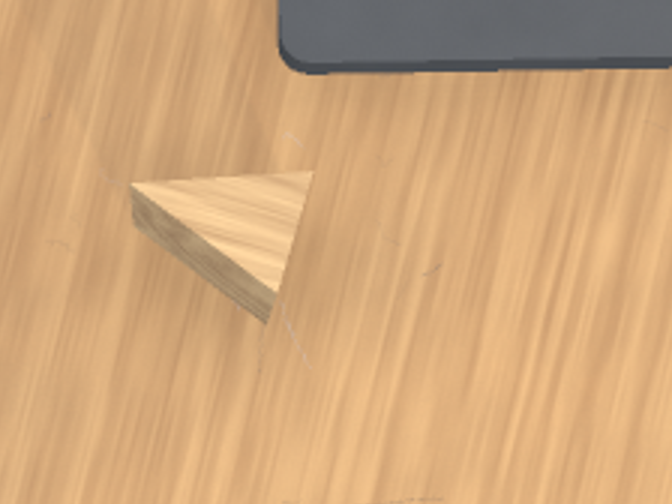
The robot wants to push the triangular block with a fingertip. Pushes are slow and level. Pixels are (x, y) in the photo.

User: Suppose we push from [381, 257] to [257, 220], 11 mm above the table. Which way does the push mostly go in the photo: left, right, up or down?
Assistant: left

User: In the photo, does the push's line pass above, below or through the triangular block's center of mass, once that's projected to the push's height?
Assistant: Above it

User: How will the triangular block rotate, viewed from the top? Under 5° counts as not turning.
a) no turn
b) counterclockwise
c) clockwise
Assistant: b
